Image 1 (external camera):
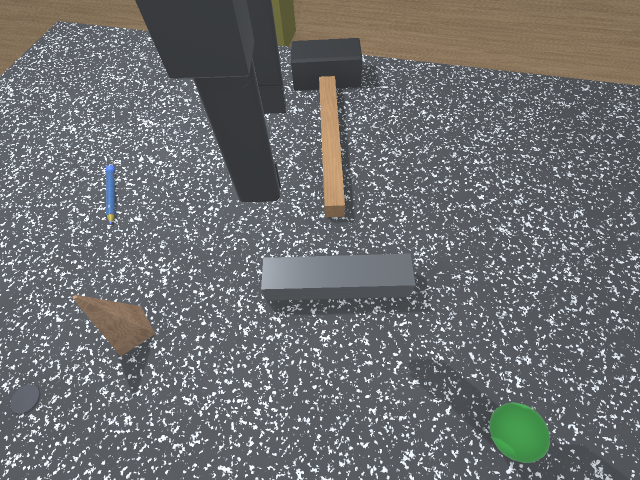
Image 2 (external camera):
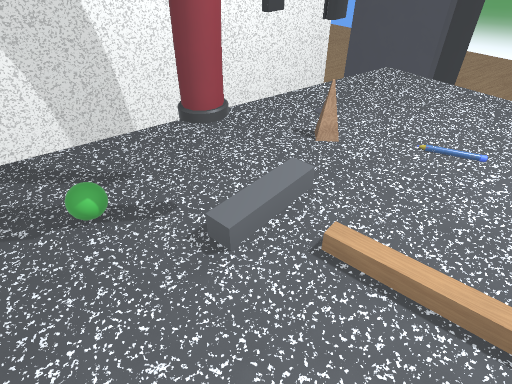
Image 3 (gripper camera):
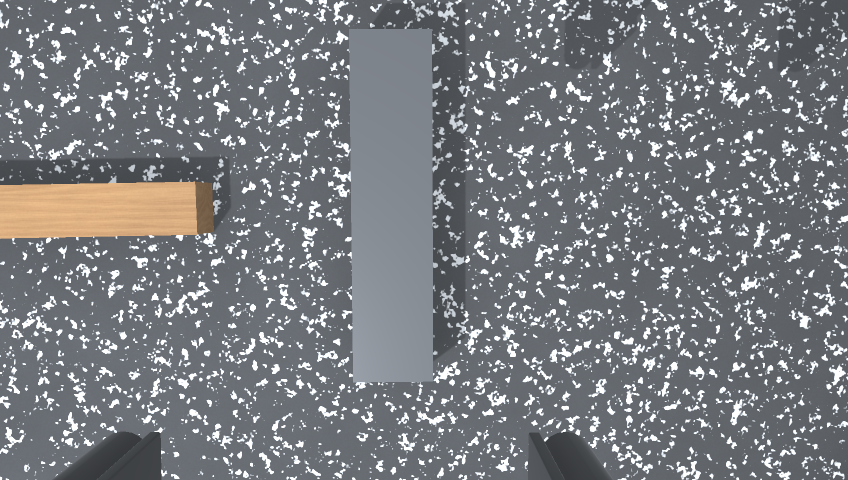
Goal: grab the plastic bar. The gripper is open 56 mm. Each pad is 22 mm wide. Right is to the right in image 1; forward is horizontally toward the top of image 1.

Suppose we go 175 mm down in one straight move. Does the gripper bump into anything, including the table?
No.
